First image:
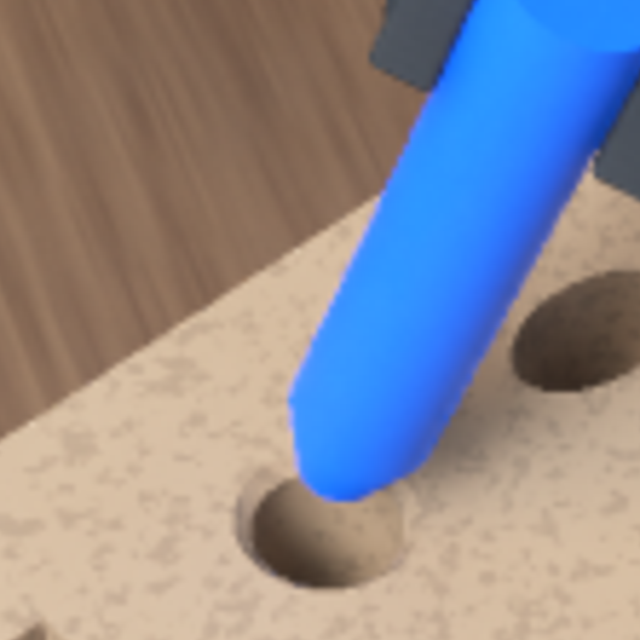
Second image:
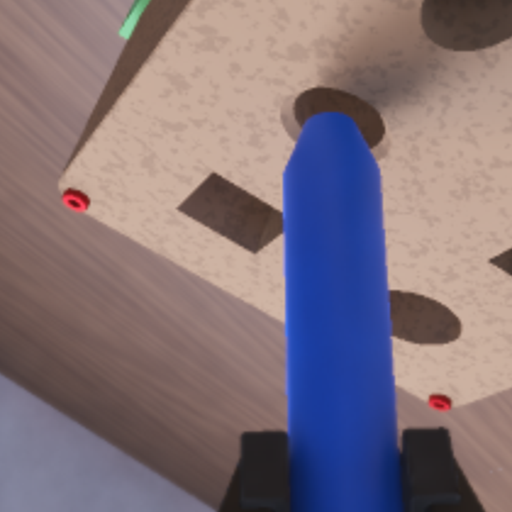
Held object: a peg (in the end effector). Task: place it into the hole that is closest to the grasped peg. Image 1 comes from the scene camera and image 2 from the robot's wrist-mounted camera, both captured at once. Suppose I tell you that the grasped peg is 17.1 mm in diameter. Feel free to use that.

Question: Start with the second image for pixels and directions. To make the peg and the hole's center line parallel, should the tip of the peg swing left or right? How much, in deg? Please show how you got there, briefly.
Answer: Tip at (329, 129)
50 mm back along its center line: (340, 383)
If it were straight, that would be at (240, 370)
The difference has a component of 98.3 px right
At about 6.3 px/mm, that's 98.3 / 6.3 = 15.6 mm
Its tail end leans asin(15.6 / 50) = 18° that way, so its tip points left
Answer: right, 18 degrees
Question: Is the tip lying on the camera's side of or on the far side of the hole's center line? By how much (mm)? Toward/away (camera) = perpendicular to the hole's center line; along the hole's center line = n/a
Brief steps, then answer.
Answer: The second image: tip at (329, 129), hole at (335, 128)
The first image: tip at (336, 467), hole at (327, 518)
Let g be the gap along the axis, d the offset away from the second image's camera, and s the offset to the right in the second image
s ≈ -1.0 mm
In the second image it looks 0.5 mm out along the axis: 0.8 g + 0.6 d = 0.5
In the first image it looks 5.7 mm out along the axis: 0.65 g - 0.66 d - 0.38 s = 5.7
Solving: g = 3.8 mm, d = -4.3 mm
Answer: camera's side, 4.3 mm
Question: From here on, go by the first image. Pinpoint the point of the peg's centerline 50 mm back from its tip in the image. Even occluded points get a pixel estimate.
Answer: (477, 194)
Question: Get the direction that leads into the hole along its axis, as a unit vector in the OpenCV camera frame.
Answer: [-0.08, 0.55, 0.83]
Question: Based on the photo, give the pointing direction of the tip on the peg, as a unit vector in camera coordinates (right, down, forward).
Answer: [-0.38, 0.44, 0.81]
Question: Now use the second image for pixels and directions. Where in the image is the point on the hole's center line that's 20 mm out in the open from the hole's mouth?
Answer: (303, 215)
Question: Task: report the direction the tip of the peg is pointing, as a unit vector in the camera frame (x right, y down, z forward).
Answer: [-0.03, -0.90, 0.42]
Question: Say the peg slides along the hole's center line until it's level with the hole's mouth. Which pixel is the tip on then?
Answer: (335, 112)
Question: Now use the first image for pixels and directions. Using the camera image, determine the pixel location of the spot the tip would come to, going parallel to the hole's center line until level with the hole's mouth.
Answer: (337, 490)
